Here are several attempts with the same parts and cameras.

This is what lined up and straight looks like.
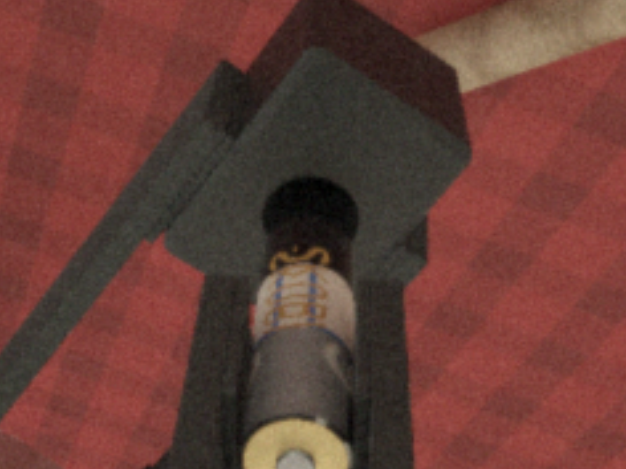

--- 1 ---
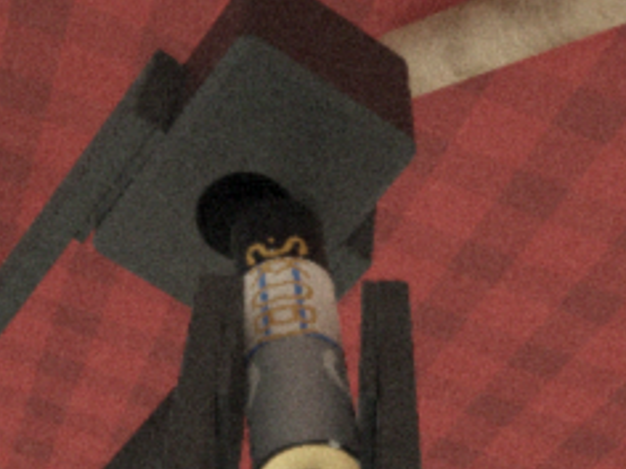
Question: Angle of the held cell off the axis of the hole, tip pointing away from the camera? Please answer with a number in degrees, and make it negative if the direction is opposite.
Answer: -8
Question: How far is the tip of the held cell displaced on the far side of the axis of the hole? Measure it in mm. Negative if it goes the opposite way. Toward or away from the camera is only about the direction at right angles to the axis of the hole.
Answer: 1.4
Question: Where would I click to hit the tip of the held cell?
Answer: (277, 234)
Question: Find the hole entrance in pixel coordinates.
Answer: (246, 217)
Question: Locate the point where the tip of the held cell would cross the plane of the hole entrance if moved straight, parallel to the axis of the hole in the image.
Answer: (277, 229)
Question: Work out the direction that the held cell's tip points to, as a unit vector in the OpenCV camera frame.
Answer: [-0.09, -0.56, 0.82]
